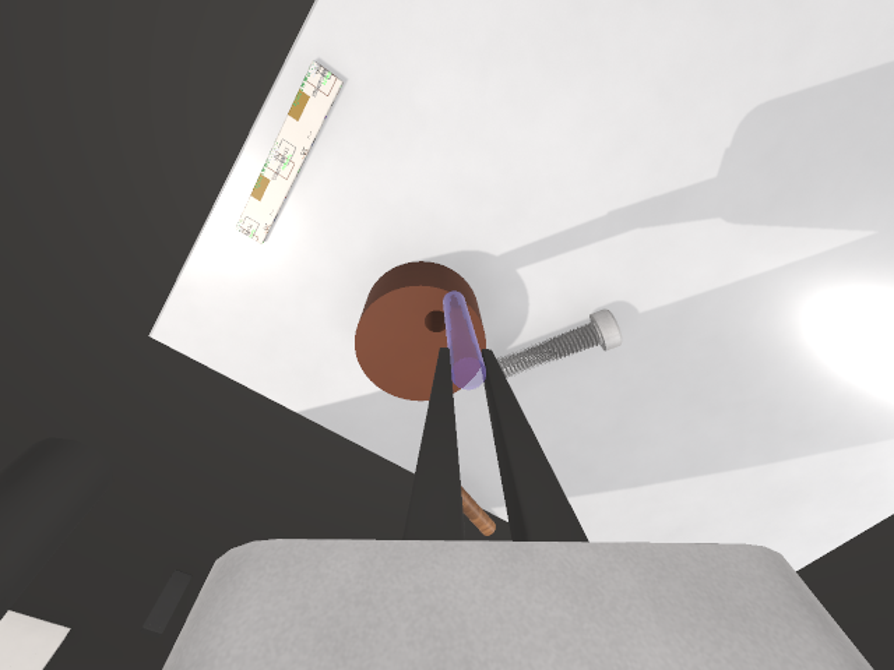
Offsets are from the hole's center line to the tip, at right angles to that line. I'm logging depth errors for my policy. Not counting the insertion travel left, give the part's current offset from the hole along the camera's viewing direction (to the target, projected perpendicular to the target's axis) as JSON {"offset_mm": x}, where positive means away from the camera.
{"offset_mm": -14.7}
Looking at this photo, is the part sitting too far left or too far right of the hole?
It's sitting too far right.
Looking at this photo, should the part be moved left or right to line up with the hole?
It should be moved left.
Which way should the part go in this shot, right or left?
It should go left.
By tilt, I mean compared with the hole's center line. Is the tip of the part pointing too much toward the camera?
No
